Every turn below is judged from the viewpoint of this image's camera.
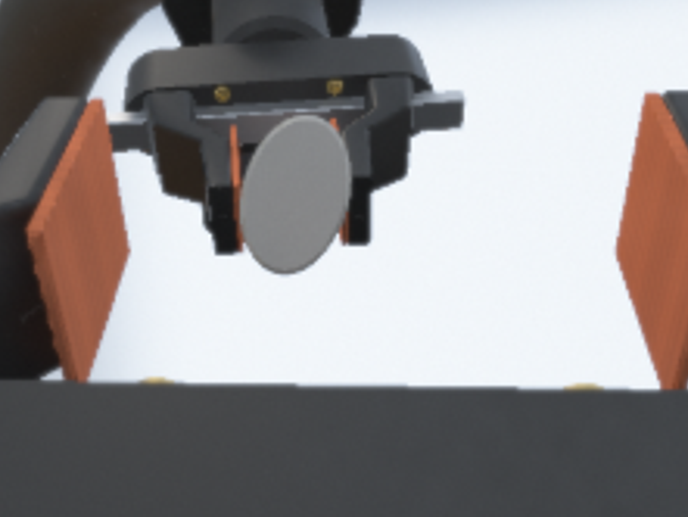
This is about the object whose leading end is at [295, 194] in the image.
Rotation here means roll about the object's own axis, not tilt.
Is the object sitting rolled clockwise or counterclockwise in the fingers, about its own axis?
Clockwise
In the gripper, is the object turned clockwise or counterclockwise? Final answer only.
Clockwise
